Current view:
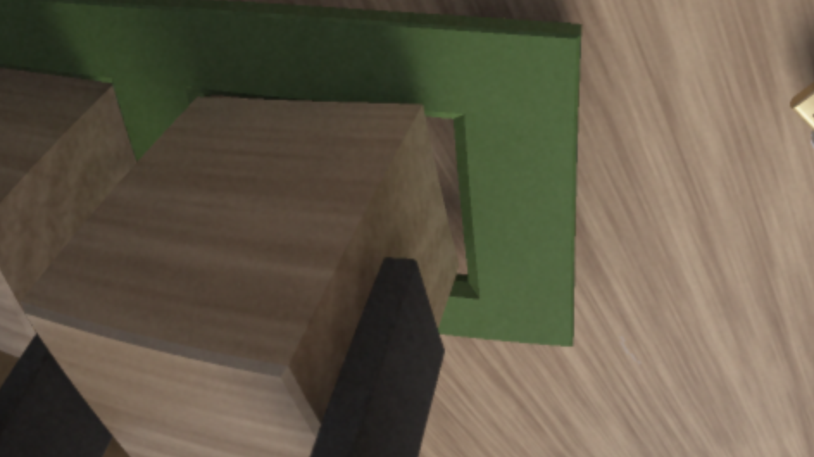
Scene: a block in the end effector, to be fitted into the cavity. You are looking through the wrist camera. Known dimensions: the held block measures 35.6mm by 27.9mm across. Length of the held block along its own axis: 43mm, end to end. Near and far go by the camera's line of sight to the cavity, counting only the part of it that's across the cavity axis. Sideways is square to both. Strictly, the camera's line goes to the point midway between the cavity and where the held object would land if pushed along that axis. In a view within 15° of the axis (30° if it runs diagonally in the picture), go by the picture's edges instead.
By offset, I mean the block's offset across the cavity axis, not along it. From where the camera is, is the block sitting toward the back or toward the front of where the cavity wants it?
front

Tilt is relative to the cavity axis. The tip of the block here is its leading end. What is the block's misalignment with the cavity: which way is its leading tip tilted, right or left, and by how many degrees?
Right, 2 degrees

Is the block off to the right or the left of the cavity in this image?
The left

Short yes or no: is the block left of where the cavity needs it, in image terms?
Yes

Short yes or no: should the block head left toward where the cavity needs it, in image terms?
No

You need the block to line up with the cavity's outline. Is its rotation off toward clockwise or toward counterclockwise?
It's off toward counterclockwise.
